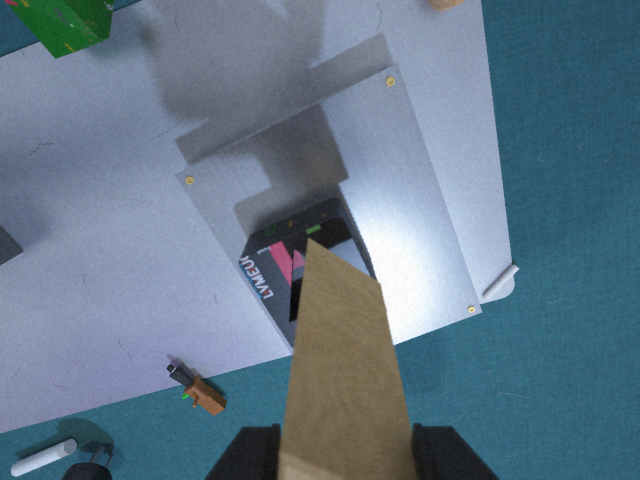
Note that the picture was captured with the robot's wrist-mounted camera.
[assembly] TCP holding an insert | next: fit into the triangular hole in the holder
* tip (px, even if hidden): [330, 277]
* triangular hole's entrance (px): [315, 289]
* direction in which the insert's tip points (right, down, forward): [0.02, -0.46, 0.89]
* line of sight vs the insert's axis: 33.6°
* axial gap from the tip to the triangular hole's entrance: 19 mm
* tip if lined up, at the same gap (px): [315, 313]
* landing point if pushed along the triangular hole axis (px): [329, 255]
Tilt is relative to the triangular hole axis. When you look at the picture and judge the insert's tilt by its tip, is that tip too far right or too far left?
The tip is too far right.
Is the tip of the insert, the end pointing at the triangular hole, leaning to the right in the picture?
Yes
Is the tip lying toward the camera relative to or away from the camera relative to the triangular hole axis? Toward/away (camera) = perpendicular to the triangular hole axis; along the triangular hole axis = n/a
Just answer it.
toward
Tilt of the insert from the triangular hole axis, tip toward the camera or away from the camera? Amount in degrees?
3.1° toward
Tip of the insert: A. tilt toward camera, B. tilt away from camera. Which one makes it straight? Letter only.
B
